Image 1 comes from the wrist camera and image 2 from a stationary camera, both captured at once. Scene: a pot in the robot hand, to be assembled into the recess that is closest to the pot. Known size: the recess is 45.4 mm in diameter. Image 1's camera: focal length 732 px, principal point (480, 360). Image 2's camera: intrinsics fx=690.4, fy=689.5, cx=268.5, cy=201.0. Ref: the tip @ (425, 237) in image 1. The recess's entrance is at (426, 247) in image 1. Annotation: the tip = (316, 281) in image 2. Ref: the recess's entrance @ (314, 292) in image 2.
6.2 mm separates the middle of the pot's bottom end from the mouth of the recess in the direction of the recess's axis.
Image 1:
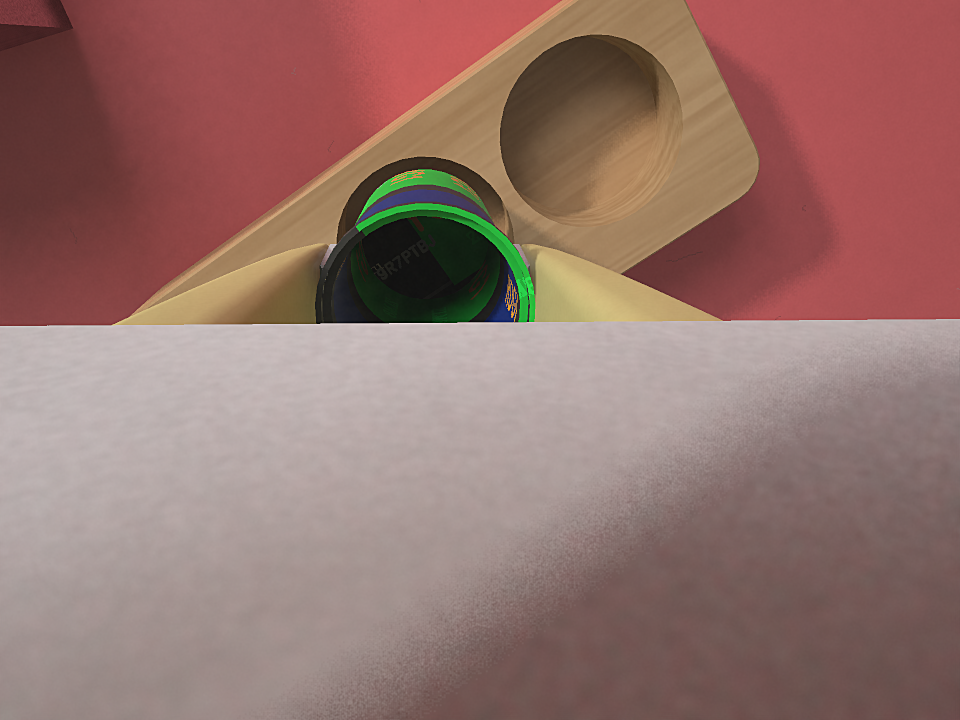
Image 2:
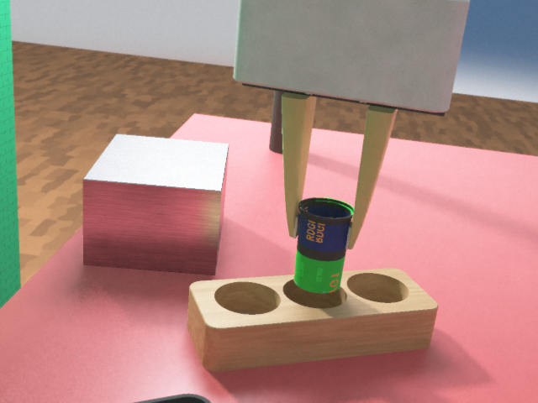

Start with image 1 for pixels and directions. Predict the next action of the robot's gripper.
It's lined up and straight, so slide it straight in.
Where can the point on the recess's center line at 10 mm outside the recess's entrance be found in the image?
(426, 257)
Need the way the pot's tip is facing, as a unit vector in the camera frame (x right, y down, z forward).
[-0.07, -0.39, 0.92]
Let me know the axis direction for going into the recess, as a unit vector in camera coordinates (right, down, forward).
[-0.07, -0.39, 0.92]
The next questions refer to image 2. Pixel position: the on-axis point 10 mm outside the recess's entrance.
(316, 279)
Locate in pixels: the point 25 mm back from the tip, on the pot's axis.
(321, 249)
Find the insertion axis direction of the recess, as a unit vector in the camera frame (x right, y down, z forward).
[-0.09, 0.93, 0.36]
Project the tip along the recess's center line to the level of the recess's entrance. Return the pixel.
(315, 289)
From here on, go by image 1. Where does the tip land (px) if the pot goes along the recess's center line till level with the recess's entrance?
(425, 232)
